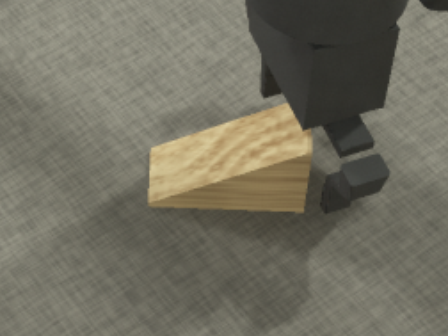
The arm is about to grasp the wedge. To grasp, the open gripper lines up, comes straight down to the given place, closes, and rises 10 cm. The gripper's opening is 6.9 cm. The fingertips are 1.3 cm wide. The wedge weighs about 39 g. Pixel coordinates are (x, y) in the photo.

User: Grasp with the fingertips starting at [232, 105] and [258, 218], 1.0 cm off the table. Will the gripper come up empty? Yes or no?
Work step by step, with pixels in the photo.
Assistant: Way in: clear.
The fingers overlap it by 2.8 cm from their tips.
Width at the pads: 3.5 cm
Once gripped, the pads press on it about 10° from head-on.
Weight: about 39 g
Center of mass: [250, 162], 0.1 cm horizontally from the middle of where it's gripped
The pads can hold that.
Answer: No
